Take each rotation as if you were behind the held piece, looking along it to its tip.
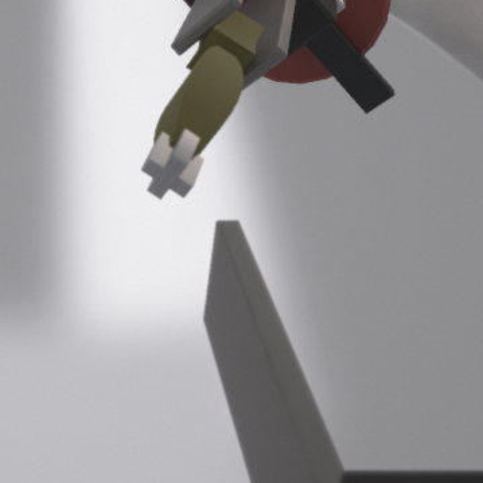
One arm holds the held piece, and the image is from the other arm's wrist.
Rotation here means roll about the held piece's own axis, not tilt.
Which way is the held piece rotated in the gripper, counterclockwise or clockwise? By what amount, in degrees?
clockwise, 15.7 degrees
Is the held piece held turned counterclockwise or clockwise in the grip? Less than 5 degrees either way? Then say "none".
clockwise
